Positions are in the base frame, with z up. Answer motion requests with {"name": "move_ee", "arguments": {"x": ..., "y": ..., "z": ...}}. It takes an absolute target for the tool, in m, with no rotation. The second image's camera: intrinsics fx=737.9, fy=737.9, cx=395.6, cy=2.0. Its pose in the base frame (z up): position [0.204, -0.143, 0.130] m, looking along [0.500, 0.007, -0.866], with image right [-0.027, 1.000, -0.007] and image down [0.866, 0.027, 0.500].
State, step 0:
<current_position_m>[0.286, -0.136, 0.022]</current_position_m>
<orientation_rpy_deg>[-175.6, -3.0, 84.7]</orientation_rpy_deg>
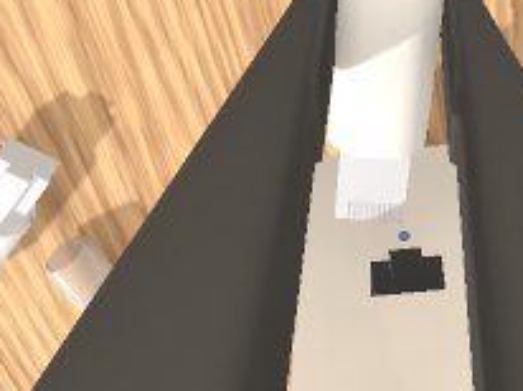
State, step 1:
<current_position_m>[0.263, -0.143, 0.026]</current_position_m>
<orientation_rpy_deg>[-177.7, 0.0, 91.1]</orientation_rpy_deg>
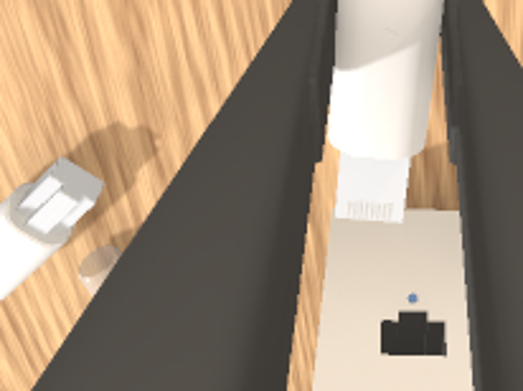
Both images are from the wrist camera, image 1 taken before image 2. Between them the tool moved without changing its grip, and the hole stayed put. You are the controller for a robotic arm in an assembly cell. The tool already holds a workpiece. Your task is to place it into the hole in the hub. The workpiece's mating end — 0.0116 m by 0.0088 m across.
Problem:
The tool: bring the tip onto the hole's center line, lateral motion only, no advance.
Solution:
{"name": "move_ee", "arguments": {"x": 0.263, "y": -0.134, "z": 0.030}}

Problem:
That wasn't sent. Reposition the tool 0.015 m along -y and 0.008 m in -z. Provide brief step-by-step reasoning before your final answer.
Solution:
Now at [0.263, -0.143, 0.026]
Move by [0.000, -0.015, -0.008]
x: 0.263 + 0.000 = 0.263
y: -0.143 - 0.015 = -0.158
z: 0.026 - 0.008 = 0.018
=> {"name": "move_ee", "arguments": {"x": 0.263, "y": -0.158, "z": 0.018}}
